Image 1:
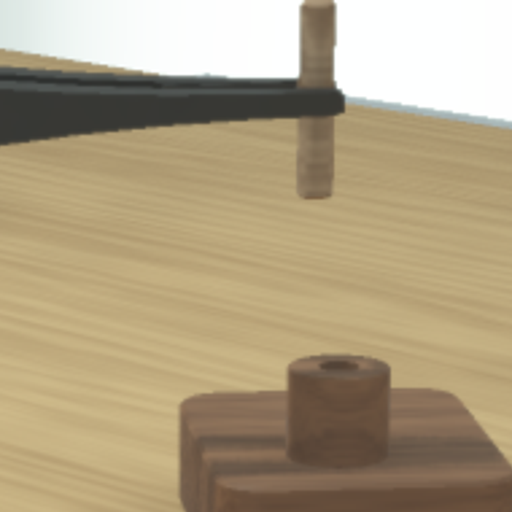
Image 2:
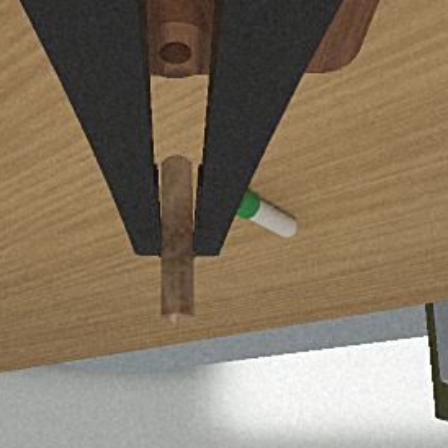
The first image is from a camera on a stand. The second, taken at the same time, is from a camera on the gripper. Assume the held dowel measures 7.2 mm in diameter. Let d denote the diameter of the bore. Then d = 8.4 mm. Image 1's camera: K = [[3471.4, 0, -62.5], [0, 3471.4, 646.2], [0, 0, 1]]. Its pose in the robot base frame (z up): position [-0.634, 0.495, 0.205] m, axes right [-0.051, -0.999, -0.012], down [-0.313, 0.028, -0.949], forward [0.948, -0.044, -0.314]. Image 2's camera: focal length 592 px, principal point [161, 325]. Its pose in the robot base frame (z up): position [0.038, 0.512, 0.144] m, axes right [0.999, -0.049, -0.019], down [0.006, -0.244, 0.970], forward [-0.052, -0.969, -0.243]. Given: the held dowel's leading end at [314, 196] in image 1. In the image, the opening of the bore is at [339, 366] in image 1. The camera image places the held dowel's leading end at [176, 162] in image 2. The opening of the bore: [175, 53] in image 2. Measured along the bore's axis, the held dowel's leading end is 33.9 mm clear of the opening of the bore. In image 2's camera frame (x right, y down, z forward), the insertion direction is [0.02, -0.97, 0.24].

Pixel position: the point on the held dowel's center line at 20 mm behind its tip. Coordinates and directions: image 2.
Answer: [177, 242]
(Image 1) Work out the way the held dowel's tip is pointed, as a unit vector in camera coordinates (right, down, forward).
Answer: [0.01, 0.95, 0.30]
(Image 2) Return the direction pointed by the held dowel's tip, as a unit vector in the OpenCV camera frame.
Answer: [0.00, -0.97, 0.24]
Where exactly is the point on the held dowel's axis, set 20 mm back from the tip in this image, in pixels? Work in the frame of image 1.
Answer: [316, 94]
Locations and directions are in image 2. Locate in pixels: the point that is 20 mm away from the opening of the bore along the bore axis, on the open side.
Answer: [174, 122]
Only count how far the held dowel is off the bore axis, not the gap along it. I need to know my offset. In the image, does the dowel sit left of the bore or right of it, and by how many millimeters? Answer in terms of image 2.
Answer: Right of it, 1 mm
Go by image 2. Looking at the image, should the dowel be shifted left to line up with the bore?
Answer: Yes
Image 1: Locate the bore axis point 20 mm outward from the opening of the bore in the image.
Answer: [341, 267]
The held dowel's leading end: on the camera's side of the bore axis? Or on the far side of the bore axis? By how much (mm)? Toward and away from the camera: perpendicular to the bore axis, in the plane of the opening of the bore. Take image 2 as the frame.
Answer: 6 mm to the camera's side
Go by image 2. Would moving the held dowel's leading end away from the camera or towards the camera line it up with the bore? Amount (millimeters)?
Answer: 6 mm away
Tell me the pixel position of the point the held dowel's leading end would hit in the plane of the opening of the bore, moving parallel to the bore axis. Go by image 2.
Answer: [178, 37]
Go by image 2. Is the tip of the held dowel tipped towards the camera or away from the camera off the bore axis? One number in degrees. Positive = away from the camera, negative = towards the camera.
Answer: 0
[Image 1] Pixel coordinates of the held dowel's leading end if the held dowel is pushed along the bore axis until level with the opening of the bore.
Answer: [310, 365]
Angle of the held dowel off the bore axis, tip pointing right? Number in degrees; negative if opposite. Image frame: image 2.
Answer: -1
